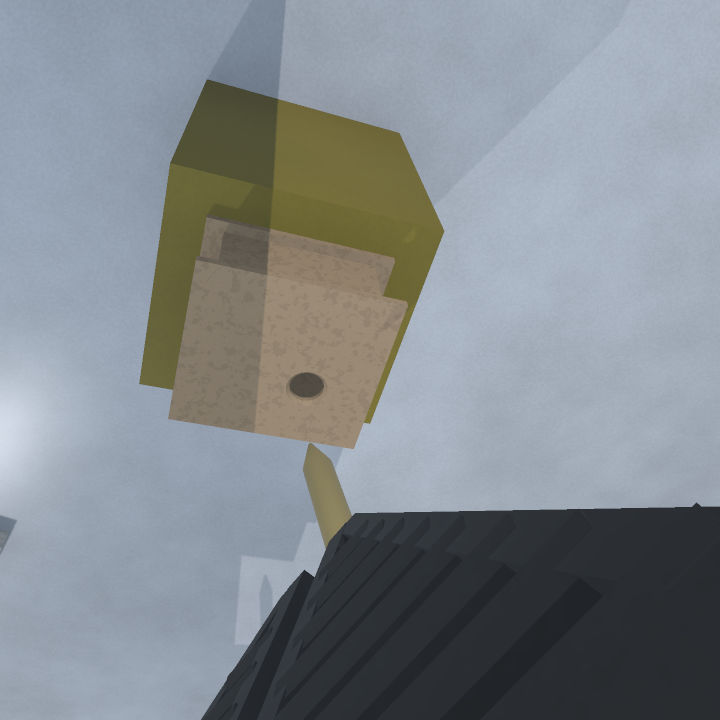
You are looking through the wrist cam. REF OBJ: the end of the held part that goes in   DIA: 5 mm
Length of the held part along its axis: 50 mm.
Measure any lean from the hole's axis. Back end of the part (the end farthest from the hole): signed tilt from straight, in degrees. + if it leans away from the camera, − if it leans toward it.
-11°
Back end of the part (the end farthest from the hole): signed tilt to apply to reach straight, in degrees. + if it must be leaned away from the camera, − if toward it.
11°
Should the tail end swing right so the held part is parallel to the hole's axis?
No
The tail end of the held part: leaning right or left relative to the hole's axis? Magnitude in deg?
8 degrees right
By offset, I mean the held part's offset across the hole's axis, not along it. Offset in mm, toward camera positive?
-3.4 mm
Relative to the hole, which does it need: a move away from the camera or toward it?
toward
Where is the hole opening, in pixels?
[306, 389]
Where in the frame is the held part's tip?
[310, 444]
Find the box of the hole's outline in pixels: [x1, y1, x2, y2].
[289, 375, 323, 402]
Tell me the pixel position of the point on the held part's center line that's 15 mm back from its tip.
[326, 494]
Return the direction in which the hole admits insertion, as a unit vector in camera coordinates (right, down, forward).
[-0.09, -0.57, 0.82]
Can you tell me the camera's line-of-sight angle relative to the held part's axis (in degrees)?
32
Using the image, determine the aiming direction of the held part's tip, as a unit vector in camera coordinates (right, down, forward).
[-0.23, -0.39, 0.89]
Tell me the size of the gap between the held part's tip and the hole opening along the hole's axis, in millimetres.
11.6
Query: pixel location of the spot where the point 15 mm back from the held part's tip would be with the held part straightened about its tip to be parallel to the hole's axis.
[312, 509]
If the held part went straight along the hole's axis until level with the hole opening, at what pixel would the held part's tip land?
[308, 403]
